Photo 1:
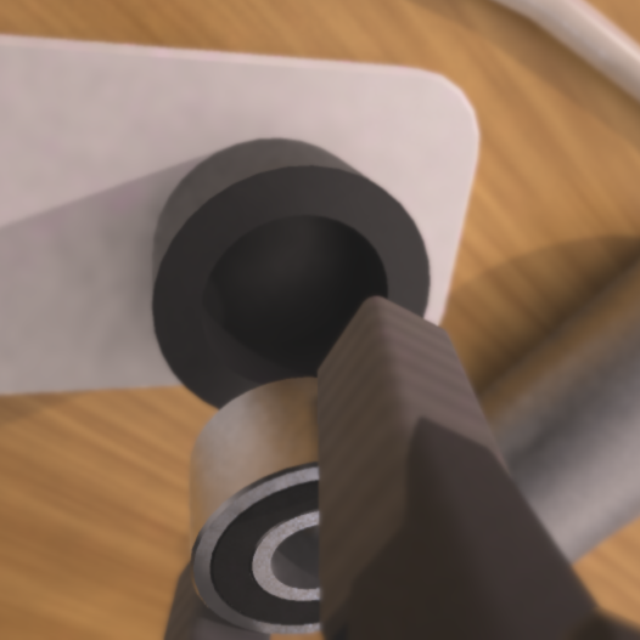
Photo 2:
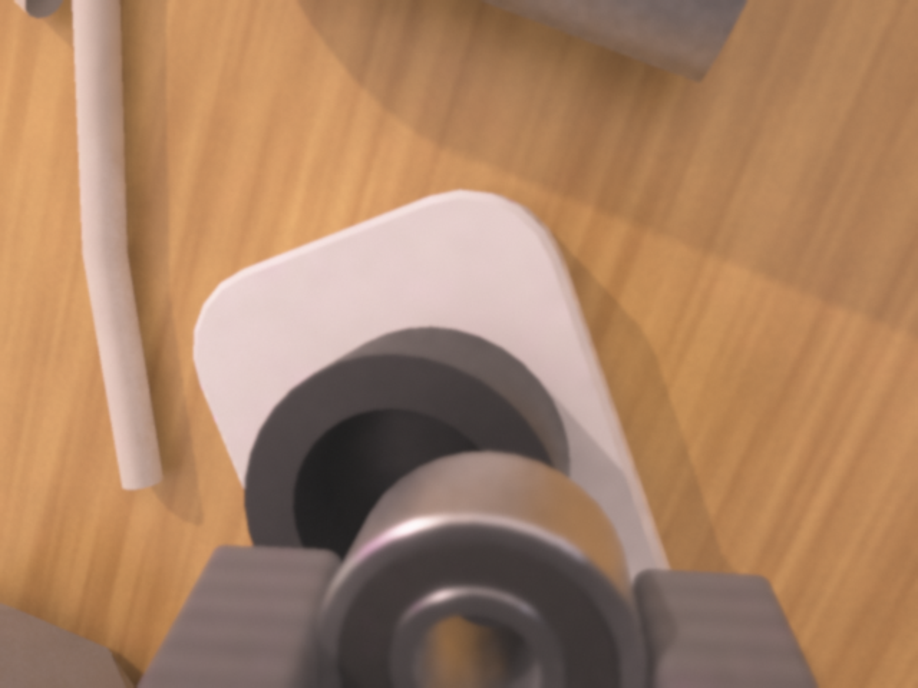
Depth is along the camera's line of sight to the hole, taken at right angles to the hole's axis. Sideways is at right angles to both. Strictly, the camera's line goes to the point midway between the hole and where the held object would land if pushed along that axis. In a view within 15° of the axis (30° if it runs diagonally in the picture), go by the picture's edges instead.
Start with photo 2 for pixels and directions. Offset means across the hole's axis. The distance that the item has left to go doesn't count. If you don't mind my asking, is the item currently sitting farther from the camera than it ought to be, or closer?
closer
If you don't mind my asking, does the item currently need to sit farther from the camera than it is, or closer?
farther
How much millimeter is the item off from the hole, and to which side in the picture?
10 mm to the right
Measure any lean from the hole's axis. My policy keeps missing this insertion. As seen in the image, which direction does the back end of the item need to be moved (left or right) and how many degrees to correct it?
Left, 4 degrees
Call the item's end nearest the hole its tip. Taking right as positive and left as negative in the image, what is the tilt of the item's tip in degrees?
-4°
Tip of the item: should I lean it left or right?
Right.
